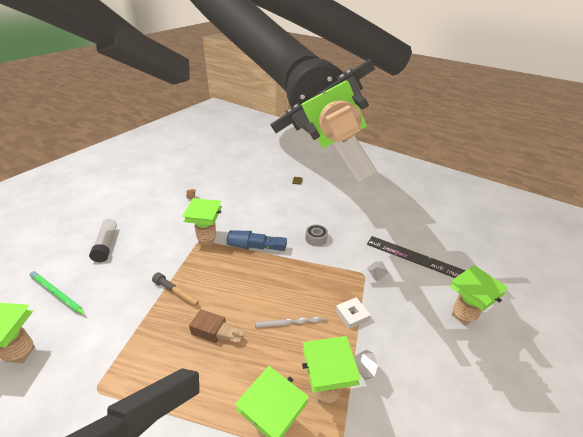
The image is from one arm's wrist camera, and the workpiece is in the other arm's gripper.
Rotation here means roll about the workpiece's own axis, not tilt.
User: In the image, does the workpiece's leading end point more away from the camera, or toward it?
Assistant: toward
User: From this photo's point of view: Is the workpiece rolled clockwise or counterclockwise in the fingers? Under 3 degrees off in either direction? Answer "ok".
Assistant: clockwise
